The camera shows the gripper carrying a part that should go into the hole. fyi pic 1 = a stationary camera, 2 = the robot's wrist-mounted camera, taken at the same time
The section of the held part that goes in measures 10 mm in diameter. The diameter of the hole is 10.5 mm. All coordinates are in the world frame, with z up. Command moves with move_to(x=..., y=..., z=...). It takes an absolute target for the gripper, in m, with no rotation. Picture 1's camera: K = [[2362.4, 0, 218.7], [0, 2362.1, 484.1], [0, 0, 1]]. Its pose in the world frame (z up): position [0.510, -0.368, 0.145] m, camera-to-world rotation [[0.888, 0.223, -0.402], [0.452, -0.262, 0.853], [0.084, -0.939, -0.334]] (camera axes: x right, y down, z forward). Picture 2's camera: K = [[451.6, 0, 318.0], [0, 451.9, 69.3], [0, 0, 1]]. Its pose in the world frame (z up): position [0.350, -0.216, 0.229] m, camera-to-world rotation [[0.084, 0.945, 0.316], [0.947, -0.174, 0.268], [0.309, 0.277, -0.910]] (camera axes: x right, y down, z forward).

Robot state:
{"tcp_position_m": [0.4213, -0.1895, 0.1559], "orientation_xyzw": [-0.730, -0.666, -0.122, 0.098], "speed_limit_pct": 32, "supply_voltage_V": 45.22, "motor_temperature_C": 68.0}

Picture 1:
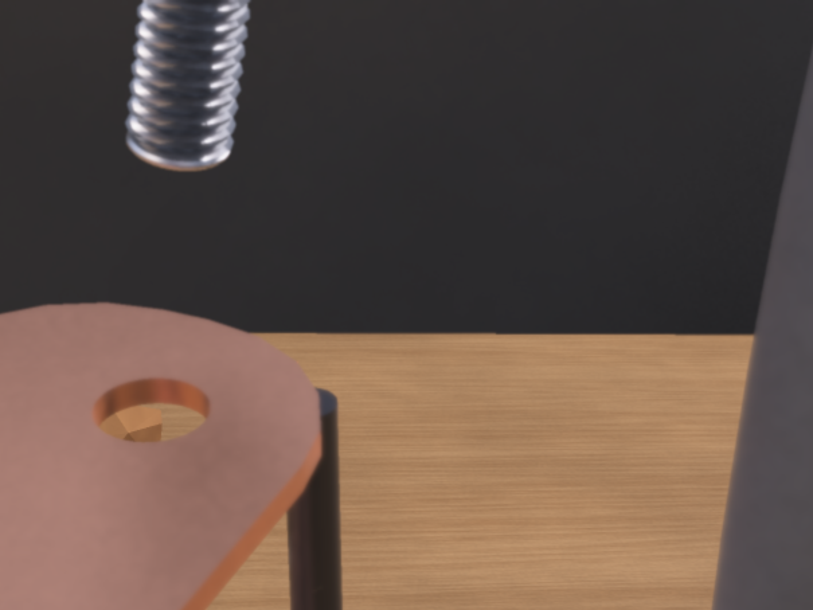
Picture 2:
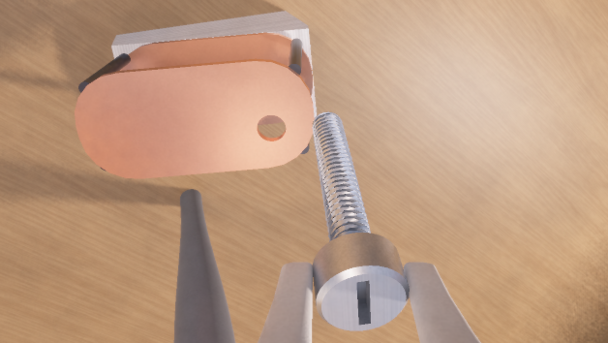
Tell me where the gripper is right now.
[0.4213, -0.1895, 0.1559]
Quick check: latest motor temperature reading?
68.0 C
